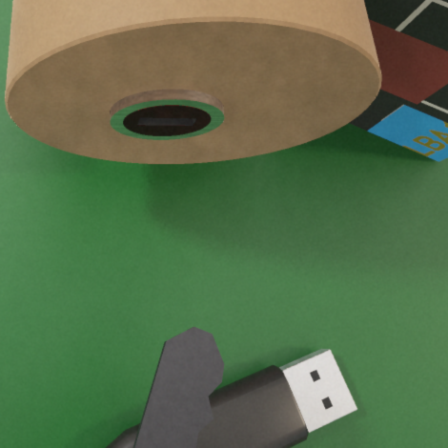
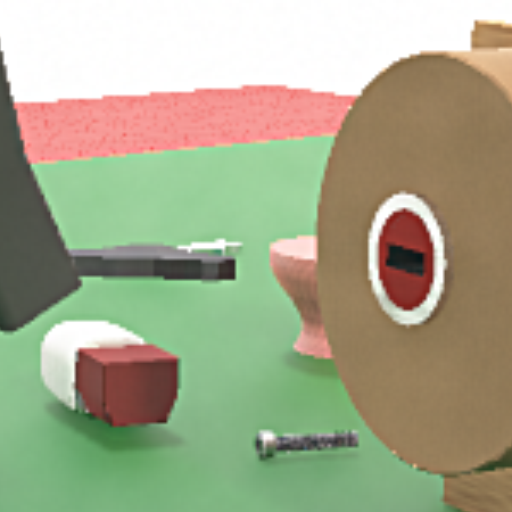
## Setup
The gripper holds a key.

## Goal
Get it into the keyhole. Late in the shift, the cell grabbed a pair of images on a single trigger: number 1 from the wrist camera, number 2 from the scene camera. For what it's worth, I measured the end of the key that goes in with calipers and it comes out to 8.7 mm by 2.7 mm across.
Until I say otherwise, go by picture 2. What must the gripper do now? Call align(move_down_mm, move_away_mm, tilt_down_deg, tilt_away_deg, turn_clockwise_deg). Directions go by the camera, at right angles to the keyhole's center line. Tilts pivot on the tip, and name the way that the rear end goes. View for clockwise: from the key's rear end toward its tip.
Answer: align(0.9, 3.4, 6, -20, 3)
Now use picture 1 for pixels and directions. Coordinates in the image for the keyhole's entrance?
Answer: (166,121)
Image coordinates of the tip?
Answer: (201,330)
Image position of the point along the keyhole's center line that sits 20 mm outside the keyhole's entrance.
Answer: (173,245)
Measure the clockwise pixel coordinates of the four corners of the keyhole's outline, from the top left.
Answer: (139,117), (196,118), (192,125), (137,125)
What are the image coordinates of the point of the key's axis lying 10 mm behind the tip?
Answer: (180,409)
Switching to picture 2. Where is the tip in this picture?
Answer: (233,268)
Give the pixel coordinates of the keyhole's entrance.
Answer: (405,259)
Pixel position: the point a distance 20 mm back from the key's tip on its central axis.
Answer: (90,263)
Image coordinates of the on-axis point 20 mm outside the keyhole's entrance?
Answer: (291,269)
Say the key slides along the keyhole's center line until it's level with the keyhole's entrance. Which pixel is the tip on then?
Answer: (418,252)
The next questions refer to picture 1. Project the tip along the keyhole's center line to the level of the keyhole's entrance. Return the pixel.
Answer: (186,118)
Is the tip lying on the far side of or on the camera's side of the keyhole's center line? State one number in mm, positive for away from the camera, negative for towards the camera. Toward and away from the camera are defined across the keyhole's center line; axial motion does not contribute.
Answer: -0.9
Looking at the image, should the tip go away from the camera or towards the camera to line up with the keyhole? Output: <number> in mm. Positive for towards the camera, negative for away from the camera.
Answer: -0.9
